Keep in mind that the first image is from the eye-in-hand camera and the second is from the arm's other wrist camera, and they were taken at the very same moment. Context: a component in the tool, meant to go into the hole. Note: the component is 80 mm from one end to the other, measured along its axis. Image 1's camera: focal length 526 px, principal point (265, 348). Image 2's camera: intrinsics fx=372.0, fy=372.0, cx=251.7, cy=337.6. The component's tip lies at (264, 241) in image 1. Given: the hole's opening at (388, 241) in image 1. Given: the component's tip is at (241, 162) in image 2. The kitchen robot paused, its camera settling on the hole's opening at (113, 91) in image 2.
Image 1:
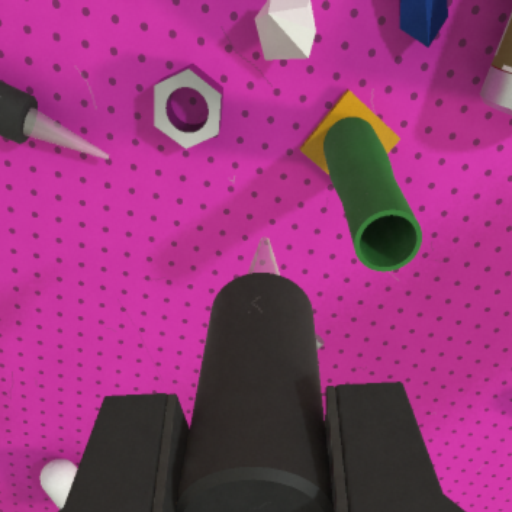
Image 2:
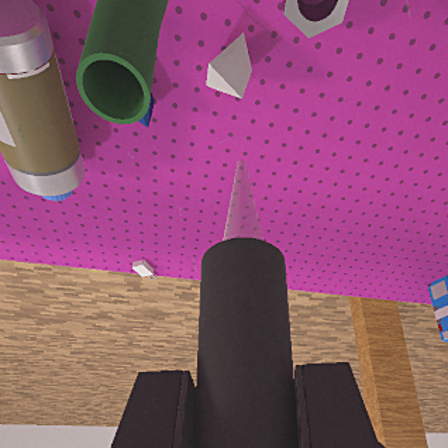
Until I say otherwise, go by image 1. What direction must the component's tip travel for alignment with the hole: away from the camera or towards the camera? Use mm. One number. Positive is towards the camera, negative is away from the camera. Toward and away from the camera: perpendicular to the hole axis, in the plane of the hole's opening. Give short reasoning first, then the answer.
Image 1: leading end at (264, 241), hole at (388, 241)
Image 2: leading end at (241, 162), hole at (113, 91)
Let g be the gap along the axis, d the offset away from image 1's camera, and s the offset to the right in image 1
s ≈ -31.2 mm
In image 1 it looks -11.9 mm out along the axis: 0.47 g + 0.86 d + 0.19 s = -11.9
In image 2 it looks 2.9 mm out along the axis: 0.57 g - 0.6 d + 0.56 s = 2.9
Solving: g = 18.0 mm, d = -16.8 mm
So: -16.8
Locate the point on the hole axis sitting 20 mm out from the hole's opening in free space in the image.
(401, 276)
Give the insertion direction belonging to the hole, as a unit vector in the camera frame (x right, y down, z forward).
[0.02, -0.60, 0.80]
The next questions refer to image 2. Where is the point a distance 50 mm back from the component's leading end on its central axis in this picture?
(244, 326)
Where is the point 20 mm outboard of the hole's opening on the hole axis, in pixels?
(103, 142)
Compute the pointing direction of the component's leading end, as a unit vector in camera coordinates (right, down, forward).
[-0.02, -0.91, 0.42]
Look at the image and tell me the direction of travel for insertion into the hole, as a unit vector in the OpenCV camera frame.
[-0.02, -0.91, 0.42]
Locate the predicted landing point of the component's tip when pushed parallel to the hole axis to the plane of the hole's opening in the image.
(240, 119)
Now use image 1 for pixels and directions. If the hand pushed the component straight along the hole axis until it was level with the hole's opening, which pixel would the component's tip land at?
(265, 212)
